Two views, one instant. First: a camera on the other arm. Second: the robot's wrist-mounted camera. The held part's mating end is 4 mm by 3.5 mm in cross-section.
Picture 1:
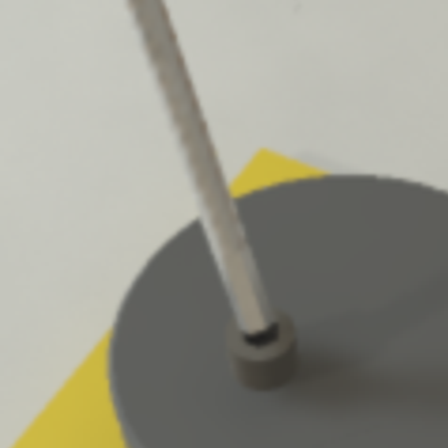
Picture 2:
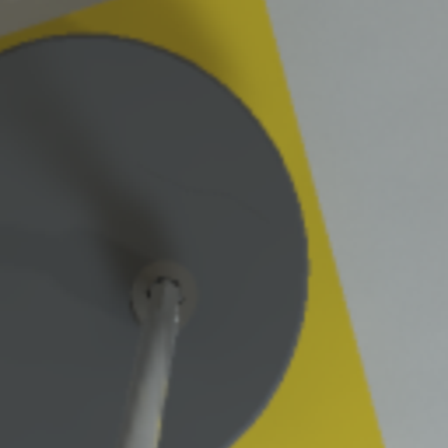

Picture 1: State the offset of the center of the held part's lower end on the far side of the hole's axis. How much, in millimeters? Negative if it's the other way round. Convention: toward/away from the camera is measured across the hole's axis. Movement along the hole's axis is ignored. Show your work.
Tip at (258, 326), hole at (260, 332)
Gap along the axis ≈ 1.0 mm
Pushed straight in, it lands at (259, 332)
Its miss has a component of 0.6 px further from the camera
Scale that way ≈ 6.75 px/mm
Offset = 0.6 / 6.75 = 0.1 mm
Answer: 0.1
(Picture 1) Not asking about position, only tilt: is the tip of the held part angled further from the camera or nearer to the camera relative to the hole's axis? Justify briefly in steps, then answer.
If it were straight, the held part would be seen about 39° from end-on
It's seen about 68° from end-on
Its top leans 68 - 39 = 29° further from the camera, so its tip points nearer to the camera
Answer: Nearer
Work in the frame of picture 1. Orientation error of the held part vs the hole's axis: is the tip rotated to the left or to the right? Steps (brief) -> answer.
Tip at (258, 326)
30 mm back along its center line: (171, 78)
If it were straight, that would be at (228, 137)
The difference has a component of 49.2 px to the left
At about 9.83 px/mm, that's 49.2 / 9.83 = 5.0 mm
Its top leans asin(5.0 / 30) = 10° that way, so its tip points to the right
Answer: Right
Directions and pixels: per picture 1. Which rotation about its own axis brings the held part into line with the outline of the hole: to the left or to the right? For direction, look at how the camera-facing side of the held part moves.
Right
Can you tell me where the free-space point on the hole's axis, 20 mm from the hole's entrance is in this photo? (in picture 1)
(241, 213)
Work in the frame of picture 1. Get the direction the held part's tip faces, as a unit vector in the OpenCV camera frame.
[0.23, 0.87, 0.44]
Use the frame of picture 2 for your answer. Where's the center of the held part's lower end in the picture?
(165, 295)
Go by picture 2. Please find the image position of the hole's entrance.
(164, 295)
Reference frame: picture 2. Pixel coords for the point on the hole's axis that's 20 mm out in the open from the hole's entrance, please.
(176, 266)
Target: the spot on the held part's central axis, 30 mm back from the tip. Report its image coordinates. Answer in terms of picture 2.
(146, 398)
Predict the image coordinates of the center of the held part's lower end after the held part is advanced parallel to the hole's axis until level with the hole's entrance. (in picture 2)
(164, 296)
